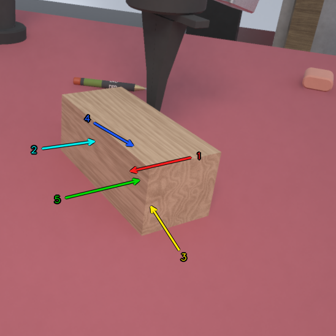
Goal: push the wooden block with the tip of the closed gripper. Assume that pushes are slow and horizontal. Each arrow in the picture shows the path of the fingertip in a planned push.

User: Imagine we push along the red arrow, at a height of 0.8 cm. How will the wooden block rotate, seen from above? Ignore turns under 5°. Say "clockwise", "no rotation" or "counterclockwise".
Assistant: no rotation
